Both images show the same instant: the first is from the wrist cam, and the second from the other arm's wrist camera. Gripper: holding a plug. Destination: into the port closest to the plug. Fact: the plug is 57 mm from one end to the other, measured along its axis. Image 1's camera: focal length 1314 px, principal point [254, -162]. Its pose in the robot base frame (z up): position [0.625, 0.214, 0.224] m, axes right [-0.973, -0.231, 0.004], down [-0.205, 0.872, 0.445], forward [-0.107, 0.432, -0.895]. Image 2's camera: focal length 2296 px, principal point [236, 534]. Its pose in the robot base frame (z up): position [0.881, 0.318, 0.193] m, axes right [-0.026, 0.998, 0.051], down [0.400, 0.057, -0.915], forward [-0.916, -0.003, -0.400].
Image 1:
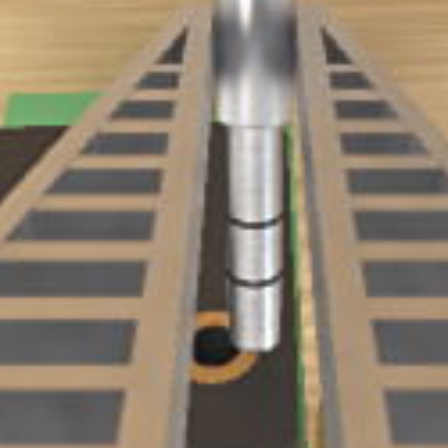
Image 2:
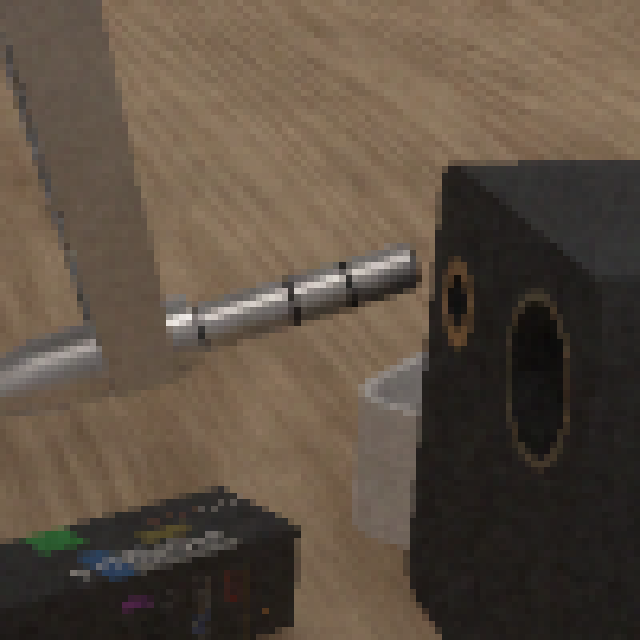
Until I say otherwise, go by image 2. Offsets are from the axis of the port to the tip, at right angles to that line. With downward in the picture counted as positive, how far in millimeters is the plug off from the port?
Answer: -5.0 mm
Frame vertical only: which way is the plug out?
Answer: Toward the top
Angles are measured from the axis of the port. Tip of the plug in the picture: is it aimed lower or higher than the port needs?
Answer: higher
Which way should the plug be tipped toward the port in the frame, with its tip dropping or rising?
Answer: dropping
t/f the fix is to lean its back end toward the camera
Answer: true
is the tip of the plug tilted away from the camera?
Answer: no
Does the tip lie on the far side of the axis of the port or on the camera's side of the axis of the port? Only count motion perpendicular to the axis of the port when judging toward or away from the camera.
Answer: Far side
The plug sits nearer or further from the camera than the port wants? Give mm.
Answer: Further, 3.8 mm.
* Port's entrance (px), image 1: [214, 346]
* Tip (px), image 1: [254, 343]
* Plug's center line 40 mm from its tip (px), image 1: [254, 30]
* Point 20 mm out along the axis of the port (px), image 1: [207, 225]
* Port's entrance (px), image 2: [457, 302]
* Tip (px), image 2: [415, 264]
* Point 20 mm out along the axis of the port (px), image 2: [307, 306]
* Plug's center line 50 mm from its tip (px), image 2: [43, 375]
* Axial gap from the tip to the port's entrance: 0.0043 m
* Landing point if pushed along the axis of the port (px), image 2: [447, 264]
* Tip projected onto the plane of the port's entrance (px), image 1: [255, 367]
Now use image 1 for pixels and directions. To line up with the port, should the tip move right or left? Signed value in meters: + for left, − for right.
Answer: 0.0050
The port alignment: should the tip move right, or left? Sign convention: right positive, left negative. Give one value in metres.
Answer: -0.0050
